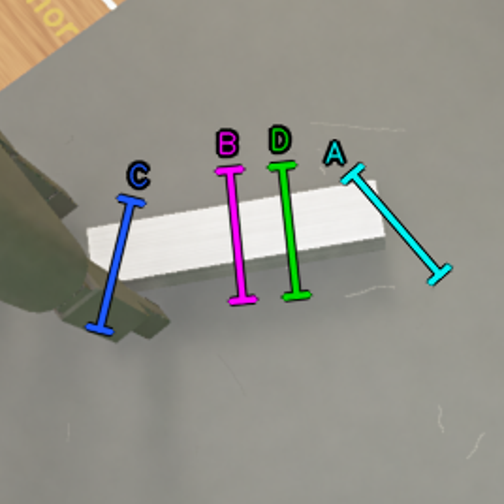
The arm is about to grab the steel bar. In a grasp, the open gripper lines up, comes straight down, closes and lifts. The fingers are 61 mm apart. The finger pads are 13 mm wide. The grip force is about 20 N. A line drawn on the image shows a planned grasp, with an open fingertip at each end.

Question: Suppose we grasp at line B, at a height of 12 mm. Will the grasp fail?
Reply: No
